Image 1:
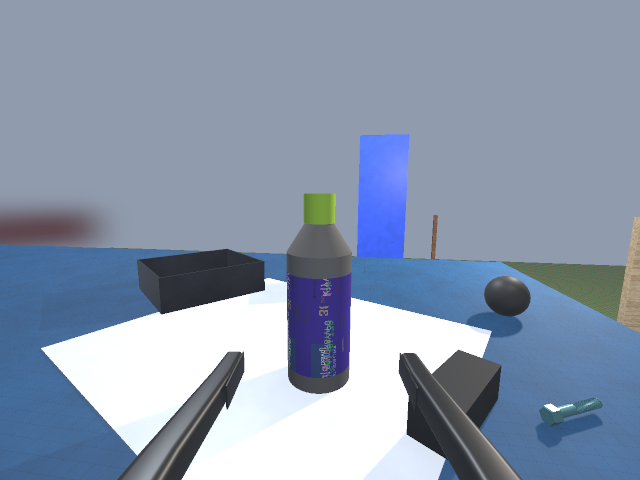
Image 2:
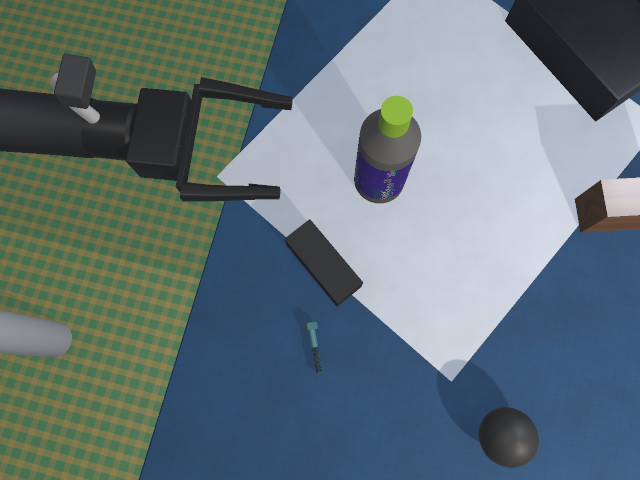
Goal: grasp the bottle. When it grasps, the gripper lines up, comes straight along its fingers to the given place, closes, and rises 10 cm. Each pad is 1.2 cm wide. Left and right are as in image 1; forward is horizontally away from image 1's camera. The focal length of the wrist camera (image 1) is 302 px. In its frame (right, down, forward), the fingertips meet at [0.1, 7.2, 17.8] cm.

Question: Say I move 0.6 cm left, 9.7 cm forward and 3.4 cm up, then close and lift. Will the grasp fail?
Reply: No.

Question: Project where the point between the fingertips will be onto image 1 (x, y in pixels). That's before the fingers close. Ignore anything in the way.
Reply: [314, 266]
